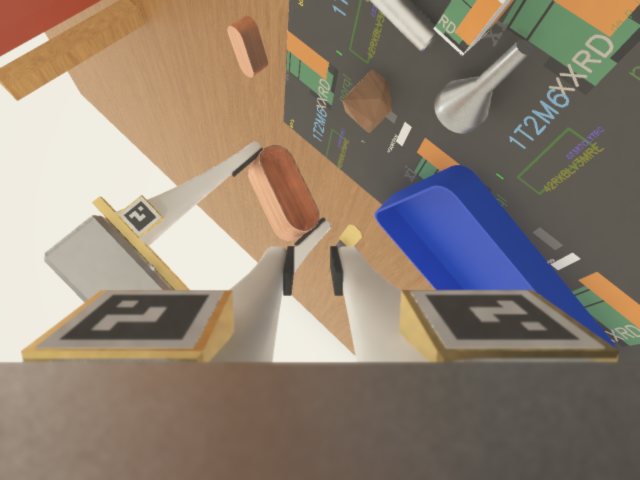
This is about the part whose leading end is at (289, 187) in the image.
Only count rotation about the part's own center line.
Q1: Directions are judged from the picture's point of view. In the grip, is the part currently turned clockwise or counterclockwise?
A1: clockwise
